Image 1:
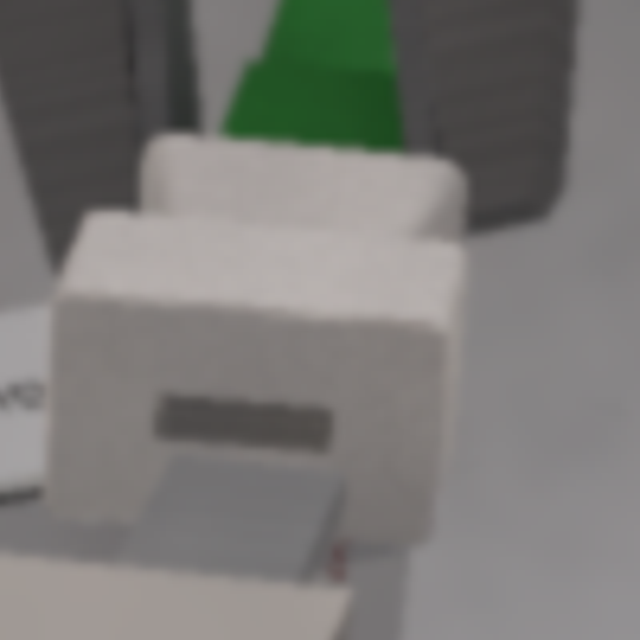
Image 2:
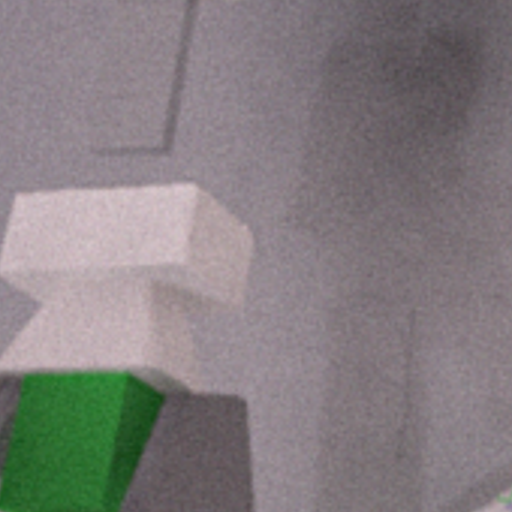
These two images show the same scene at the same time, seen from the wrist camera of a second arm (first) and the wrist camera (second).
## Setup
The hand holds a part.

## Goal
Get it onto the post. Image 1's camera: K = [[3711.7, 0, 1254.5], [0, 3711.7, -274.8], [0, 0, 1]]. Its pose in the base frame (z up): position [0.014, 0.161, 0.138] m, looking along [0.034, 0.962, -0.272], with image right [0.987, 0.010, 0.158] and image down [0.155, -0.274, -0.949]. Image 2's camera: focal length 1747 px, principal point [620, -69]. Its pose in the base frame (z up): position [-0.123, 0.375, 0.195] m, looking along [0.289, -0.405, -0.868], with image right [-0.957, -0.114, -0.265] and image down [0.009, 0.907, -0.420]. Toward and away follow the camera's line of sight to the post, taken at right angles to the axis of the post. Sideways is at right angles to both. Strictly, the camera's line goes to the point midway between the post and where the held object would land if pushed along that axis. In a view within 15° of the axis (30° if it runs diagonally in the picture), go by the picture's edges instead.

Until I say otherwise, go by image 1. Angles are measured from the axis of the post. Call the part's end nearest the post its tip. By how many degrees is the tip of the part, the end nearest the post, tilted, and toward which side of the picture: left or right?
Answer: 5° to the right

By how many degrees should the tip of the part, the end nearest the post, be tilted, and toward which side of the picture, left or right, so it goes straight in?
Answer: 5° to the left

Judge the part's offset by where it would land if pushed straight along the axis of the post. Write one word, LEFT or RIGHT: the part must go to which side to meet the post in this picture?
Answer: RIGHT

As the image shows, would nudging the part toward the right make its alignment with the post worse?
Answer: No

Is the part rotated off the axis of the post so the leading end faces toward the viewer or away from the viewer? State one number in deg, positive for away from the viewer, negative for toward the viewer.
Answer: 6

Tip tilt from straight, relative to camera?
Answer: 6° away from the camera.

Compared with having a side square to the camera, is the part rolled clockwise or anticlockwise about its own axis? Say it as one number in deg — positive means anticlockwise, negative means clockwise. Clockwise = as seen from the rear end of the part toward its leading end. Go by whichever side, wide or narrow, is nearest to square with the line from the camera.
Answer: -13

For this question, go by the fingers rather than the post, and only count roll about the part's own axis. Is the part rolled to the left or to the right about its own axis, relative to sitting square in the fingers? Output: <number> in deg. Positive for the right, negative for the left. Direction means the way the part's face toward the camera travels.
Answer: 21

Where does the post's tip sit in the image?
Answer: [258, 484]

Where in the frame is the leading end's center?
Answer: [243, 423]

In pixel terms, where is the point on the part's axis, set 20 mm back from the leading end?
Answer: [308, 227]

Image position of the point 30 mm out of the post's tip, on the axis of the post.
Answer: [376, 250]

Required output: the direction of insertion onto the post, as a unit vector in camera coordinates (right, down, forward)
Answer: [0.03, 0.25, -0.97]

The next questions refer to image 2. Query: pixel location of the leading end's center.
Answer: [137, 214]

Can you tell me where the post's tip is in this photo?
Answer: [128, 151]

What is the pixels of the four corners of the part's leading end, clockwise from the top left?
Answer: [12, 191], [198, 181], [257, 235], [81, 243]

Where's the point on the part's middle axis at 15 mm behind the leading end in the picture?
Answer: [107, 360]

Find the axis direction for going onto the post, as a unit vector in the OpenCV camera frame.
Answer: [0.07, -0.92, 0.39]

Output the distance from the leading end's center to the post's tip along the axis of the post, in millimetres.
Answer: 6

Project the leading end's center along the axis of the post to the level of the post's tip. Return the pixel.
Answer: [148, 151]

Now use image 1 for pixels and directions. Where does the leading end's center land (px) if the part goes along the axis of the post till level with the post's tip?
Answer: [213, 480]

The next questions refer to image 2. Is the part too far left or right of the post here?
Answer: right

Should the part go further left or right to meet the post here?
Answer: left
